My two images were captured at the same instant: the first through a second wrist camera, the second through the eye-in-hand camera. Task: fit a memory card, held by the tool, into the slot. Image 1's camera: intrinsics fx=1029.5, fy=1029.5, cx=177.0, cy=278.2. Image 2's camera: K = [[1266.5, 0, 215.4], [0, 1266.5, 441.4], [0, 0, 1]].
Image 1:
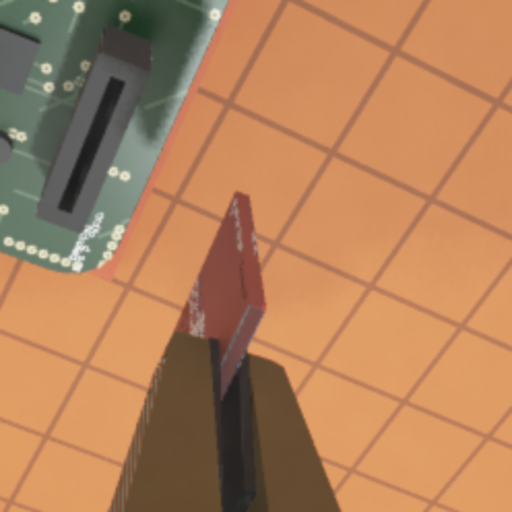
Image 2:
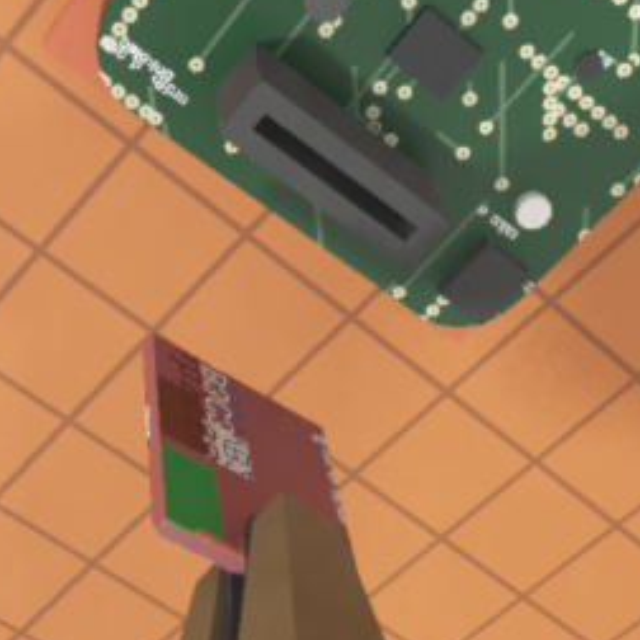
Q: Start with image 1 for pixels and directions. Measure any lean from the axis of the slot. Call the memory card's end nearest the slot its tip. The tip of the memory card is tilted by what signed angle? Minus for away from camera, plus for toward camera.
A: -3°
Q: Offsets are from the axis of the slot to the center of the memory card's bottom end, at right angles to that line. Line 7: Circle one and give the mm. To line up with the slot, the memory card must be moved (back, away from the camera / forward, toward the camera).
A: Forward, toward the camera, 7.0 mm
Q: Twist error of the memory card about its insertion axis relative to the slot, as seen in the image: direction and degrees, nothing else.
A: counterclockwise 2°
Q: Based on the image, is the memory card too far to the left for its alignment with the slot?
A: No
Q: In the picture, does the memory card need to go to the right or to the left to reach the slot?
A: It needs to go to the left.
